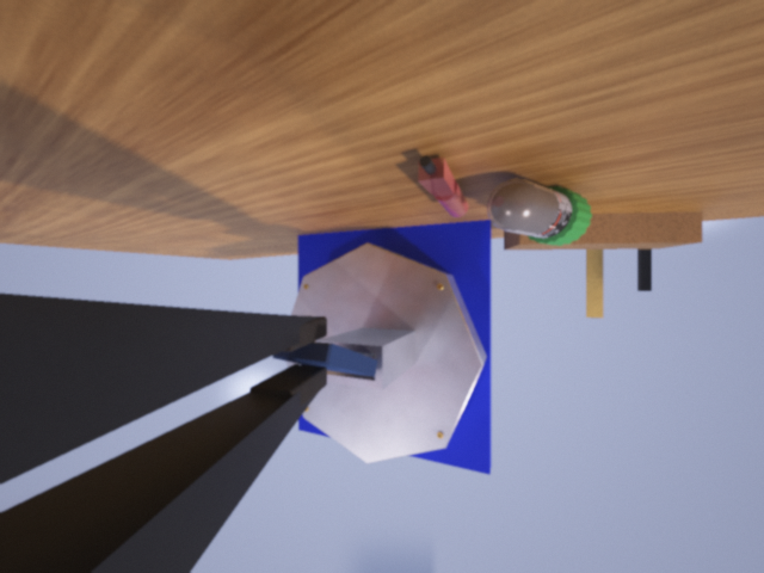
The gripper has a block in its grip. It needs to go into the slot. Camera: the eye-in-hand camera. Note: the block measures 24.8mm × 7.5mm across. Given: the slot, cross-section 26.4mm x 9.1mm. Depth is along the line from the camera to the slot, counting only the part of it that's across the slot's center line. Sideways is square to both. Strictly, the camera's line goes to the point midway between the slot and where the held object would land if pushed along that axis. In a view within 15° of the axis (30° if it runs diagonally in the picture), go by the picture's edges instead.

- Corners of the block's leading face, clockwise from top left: (334, 357), (376, 362), (374, 374), (332, 369)
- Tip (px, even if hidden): (353, 365)
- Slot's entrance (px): (347, 364)
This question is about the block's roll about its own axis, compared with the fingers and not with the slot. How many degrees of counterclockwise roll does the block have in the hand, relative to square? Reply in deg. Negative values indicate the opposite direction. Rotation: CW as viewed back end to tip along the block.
0
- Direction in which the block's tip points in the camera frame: [0.36, 0.35, 0.87]
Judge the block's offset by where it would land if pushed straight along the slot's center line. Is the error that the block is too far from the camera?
No
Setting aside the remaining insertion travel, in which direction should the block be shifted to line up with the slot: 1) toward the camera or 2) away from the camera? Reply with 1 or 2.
2
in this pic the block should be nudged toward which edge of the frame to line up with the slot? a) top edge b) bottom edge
a
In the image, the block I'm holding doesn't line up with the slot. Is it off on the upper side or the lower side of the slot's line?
lower
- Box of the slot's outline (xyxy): [325, 352, 371, 376]
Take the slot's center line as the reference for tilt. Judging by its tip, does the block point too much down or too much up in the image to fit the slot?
down
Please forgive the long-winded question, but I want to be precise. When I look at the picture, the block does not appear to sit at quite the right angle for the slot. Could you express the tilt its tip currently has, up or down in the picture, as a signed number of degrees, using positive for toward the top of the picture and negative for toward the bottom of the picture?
-18°
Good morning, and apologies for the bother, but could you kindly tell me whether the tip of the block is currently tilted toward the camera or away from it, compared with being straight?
Away
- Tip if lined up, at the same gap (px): (346, 364)
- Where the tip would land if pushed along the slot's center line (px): (355, 365)
